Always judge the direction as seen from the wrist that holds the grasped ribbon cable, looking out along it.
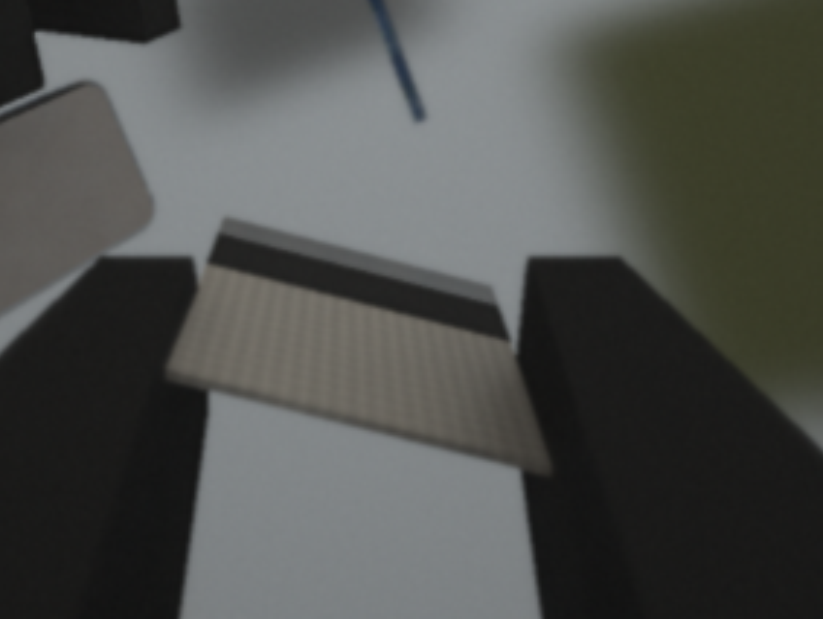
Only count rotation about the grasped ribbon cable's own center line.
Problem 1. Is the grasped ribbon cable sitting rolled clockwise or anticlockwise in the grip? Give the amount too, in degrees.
clockwise, 15 degrees
